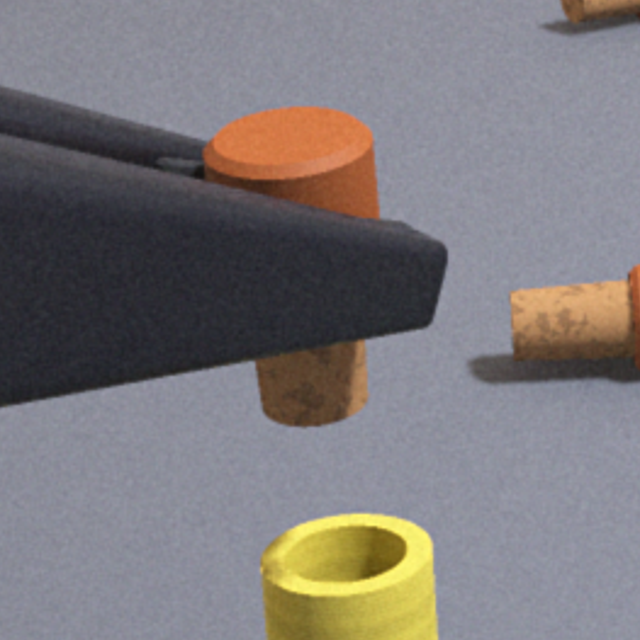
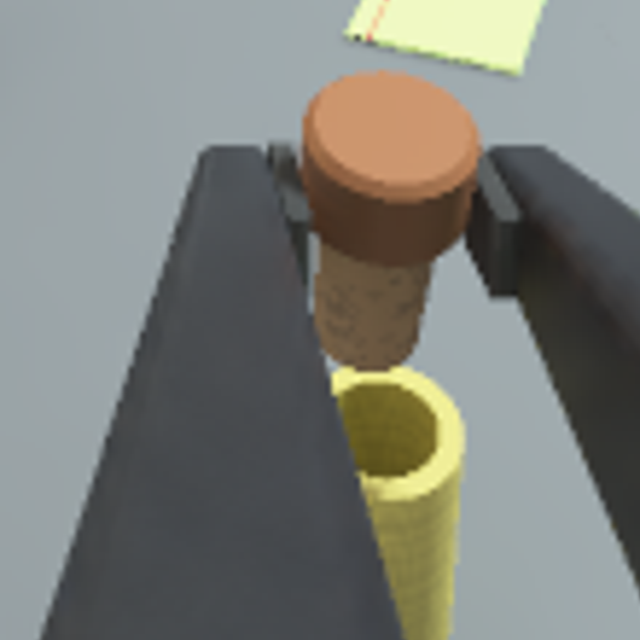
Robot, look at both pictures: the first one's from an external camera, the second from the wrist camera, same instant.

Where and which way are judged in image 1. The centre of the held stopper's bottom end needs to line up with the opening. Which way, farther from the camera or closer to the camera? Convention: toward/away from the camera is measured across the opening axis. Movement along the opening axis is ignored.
closer
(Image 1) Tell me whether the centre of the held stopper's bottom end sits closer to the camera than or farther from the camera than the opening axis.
farther
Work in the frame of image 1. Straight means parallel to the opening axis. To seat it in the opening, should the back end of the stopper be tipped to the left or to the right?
right
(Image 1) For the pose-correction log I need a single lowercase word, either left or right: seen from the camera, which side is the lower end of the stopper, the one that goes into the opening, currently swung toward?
right
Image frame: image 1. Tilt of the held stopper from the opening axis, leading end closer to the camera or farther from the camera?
farther
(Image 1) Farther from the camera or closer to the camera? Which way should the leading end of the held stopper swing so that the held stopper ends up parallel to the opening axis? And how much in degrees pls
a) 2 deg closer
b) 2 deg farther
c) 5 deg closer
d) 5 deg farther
c
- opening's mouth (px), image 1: (346, 553)
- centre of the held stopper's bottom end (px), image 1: (315, 400)
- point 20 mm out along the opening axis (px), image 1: (333, 365)
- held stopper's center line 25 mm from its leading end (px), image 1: (290, 164)
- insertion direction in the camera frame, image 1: [0.03, 0.96, 0.27]
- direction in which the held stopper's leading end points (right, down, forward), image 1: [0.04, 0.93, 0.35]
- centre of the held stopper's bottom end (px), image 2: (365, 328)
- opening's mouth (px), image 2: (381, 428)
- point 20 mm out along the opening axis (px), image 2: (385, 291)
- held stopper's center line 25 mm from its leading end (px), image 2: (388, 148)
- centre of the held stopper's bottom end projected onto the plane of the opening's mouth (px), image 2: (363, 436)
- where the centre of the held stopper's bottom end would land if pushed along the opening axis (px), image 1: (326, 550)
